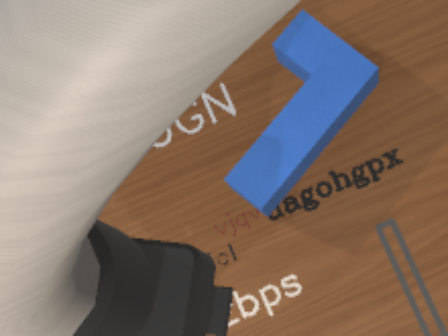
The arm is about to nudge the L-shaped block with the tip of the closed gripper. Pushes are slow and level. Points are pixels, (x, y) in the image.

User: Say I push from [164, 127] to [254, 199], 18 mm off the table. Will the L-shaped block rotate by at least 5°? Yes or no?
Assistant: Yes
